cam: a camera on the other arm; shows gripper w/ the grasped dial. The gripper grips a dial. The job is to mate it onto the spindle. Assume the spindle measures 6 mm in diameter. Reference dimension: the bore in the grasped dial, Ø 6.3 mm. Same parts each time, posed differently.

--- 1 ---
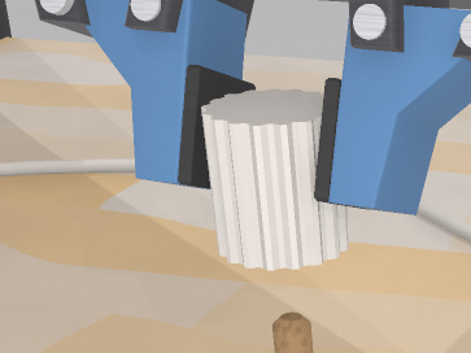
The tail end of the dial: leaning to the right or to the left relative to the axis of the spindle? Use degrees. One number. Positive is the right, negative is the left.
0

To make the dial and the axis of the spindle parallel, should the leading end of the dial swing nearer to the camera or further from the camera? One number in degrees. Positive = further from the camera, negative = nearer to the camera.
0

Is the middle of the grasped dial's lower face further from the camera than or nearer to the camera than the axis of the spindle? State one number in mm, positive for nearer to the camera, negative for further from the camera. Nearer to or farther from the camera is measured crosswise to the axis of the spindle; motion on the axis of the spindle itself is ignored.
0.0

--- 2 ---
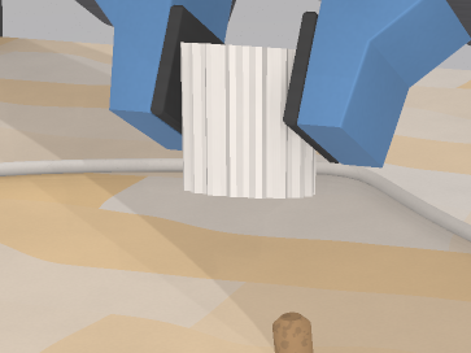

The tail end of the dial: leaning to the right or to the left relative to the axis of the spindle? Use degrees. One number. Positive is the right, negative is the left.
6

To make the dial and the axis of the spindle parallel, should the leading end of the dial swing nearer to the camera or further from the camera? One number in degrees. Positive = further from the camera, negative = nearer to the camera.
13

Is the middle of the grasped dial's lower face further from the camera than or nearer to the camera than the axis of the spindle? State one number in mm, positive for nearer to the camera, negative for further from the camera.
-6.8

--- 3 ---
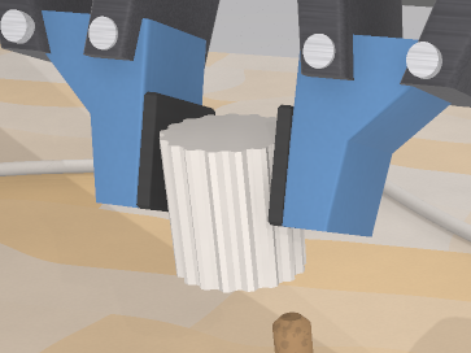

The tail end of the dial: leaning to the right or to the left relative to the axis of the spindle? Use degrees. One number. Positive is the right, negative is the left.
1

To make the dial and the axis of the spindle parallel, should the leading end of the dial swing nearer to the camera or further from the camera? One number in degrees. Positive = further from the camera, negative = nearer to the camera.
0

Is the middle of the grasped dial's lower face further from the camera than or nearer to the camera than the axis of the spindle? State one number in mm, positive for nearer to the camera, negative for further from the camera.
-3.4

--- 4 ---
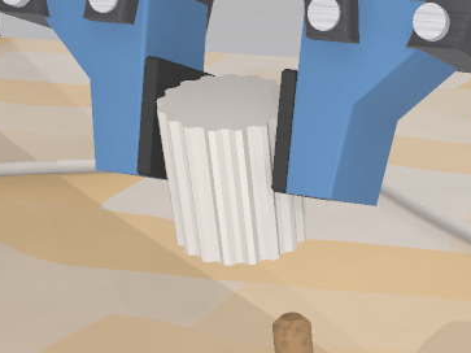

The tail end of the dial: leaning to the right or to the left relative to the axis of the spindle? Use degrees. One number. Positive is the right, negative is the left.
0

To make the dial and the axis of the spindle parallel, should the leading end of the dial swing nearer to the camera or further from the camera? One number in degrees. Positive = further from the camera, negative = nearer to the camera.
-9

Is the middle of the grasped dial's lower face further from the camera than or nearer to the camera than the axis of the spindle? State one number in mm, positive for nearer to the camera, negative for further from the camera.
-4.1

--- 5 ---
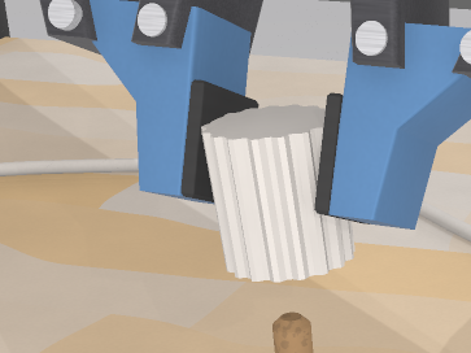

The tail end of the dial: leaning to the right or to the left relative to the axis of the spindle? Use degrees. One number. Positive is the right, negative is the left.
-3

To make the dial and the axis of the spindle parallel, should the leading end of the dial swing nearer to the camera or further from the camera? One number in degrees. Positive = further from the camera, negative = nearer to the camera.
2

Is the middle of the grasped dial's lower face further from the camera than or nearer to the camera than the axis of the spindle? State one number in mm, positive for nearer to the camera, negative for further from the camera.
-1.3

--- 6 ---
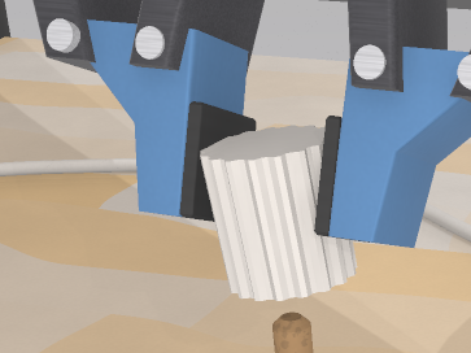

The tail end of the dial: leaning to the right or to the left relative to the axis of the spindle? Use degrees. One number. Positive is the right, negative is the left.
-6

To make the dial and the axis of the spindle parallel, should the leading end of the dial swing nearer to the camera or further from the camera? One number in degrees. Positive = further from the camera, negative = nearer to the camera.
4

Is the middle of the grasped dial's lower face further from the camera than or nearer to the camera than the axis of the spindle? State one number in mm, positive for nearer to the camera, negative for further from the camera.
-1.0

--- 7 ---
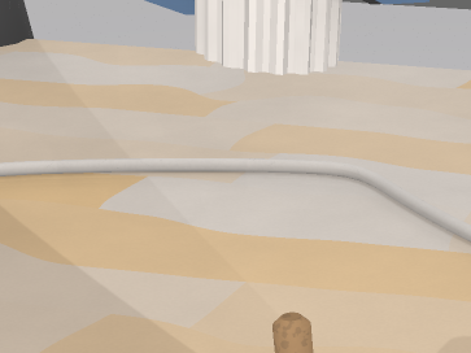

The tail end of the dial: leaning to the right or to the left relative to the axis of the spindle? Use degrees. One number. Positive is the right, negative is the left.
7

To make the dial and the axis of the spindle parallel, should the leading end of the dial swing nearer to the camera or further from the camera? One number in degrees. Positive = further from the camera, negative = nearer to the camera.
-3

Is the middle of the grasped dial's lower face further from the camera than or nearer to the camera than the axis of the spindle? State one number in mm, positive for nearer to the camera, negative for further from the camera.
-0.1

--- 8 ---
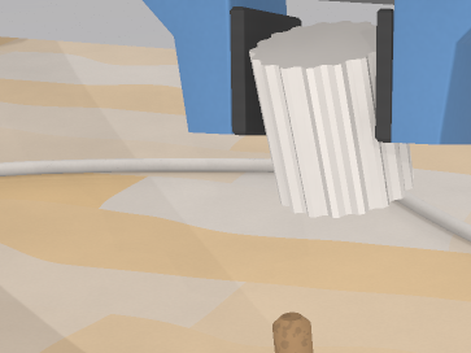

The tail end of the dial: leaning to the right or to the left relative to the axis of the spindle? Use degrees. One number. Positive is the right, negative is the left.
-6

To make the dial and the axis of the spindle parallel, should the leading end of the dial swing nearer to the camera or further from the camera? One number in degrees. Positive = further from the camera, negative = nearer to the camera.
-4

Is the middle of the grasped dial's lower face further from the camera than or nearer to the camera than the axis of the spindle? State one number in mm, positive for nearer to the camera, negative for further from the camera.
4.1
